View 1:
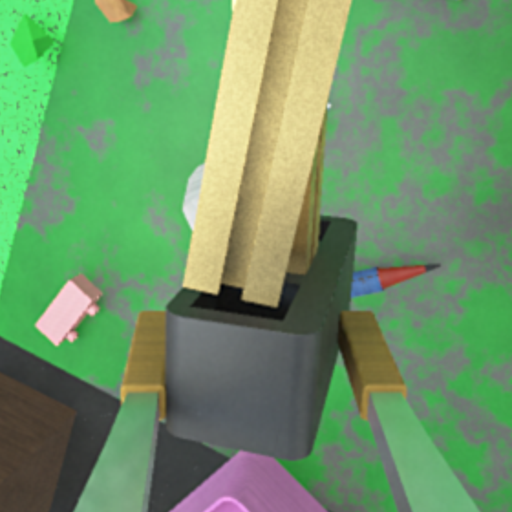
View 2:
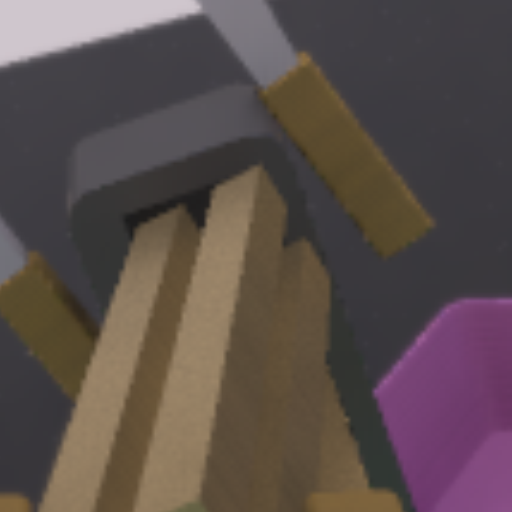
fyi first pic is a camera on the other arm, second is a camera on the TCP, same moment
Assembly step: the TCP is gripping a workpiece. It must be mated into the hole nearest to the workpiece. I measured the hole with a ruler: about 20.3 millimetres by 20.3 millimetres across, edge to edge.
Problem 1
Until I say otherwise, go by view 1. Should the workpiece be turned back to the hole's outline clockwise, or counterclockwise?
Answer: clockwise
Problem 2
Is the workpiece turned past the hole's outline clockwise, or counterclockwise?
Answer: counterclockwise
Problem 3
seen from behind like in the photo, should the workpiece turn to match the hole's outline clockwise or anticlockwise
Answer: clockwise
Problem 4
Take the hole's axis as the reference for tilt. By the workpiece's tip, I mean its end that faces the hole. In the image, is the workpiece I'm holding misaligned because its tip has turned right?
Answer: No
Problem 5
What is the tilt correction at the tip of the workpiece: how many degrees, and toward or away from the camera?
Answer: 3° toward the camera
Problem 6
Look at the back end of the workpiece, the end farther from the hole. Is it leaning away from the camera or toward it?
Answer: Toward it
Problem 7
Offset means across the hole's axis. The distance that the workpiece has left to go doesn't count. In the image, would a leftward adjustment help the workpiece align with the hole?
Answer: No
